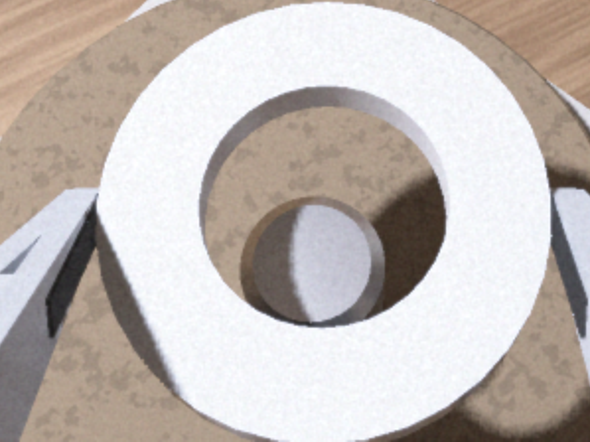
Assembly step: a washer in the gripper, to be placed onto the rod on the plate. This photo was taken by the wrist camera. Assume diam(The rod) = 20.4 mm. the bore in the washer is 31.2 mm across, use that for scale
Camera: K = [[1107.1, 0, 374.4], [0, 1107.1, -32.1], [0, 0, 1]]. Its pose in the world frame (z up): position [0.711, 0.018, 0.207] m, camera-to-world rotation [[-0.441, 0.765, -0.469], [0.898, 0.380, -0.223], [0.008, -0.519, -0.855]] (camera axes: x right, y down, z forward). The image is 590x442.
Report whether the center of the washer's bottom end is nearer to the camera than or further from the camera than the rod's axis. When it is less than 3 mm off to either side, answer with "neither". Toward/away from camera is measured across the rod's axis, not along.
neither

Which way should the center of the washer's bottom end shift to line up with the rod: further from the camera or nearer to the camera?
Nearer

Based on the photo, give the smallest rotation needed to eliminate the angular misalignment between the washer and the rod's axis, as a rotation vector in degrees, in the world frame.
[0, 0, 0]

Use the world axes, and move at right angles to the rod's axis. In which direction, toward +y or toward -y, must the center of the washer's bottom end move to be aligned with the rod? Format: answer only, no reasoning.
-y

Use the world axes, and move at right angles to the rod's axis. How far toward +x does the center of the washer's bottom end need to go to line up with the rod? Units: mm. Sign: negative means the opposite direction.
2.8

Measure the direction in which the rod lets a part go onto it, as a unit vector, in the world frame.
[0.00, 0.00, -1.00]

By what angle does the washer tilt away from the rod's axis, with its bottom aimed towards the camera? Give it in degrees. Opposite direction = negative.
0

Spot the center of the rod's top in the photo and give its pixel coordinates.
[311, 261]

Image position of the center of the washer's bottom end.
[326, 217]

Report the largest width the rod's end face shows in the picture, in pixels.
119 px

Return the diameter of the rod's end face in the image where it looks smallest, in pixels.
115 px

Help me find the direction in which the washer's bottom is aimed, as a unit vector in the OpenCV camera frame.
[-0.01, 0.52, 0.85]

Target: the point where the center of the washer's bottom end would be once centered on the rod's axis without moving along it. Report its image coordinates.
[307, 232]

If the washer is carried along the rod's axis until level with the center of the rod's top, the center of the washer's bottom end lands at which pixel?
[328, 247]

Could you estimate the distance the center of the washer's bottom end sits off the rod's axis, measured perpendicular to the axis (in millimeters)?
3.1 mm
